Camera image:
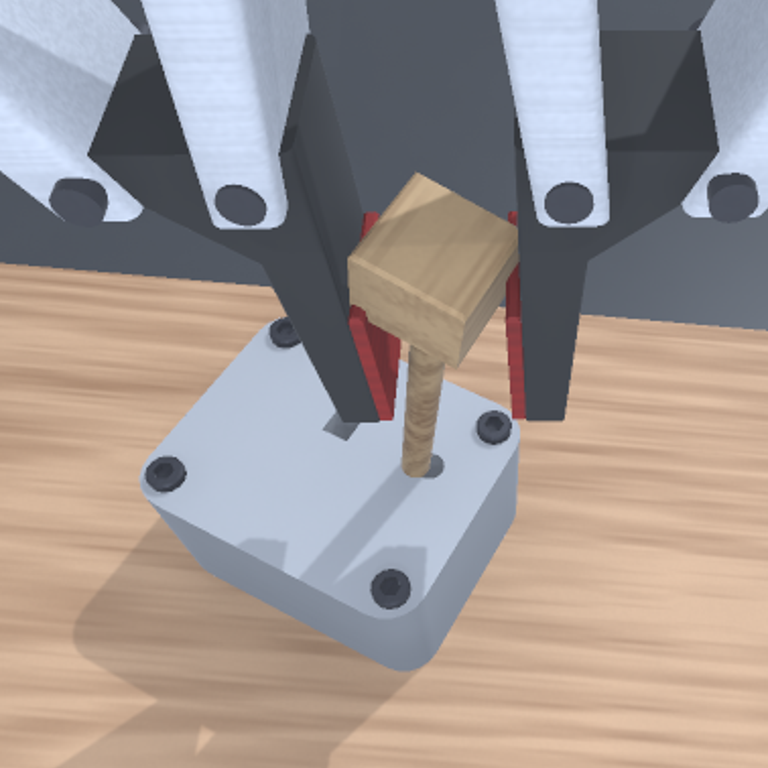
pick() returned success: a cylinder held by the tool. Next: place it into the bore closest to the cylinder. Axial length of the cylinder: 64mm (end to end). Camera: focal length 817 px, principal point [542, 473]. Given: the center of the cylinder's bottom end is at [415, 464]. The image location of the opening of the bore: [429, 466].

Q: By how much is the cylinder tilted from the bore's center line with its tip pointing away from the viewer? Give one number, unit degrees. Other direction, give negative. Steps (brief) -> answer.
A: Tip at [415, 464]
50 mm back along its center line: [432, 313]
If it were straight, that would be at [382, 271]
The difference has a component of 43.3 px toward the viewer
At about 6.02 px/mm, that's 43.3 / 6.02 = 7.2 mm
Its rear end leans asin(7.2 / 50) = 8° that way, so its tip points away from the viewer
So: 8

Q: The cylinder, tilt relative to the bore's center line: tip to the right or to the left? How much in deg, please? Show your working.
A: Tip at [415, 464]
50 mm back along its center line: [432, 313]
If it were straight, that would be at [382, 271]
The difference has a component of 42.4 px to the right
At about 7.93 px/mm, that's 42.4 / 7.93 = 5.3 mm
Its rear end leans asin(5.3 / 50) = 6° that way, so its tip points to the left
So: Left, 6 degrees

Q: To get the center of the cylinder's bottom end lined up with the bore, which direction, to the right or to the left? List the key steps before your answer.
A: Tip at [415, 464], bore at [429, 466]
Gap along the axis ≈ 0.6 mm
Pushed straight in, it lands at [415, 466]
Its miss has a component of 13.8 px to the left
Scale that way ≈ 5.54 px/mm
Offset = 13.8 / 5.54 = 2.5 mm
So: Right

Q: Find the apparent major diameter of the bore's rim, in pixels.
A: 29 px

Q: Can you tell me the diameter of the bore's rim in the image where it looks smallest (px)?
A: 25 px

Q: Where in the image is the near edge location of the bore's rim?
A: [431, 478]

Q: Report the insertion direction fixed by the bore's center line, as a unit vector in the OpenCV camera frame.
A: [-0.05, 0.49, 0.87]

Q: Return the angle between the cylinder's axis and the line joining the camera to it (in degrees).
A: 23 degrees

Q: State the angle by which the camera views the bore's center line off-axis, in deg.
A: 30 degrees

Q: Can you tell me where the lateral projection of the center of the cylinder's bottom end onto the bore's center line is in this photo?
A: [429, 464]
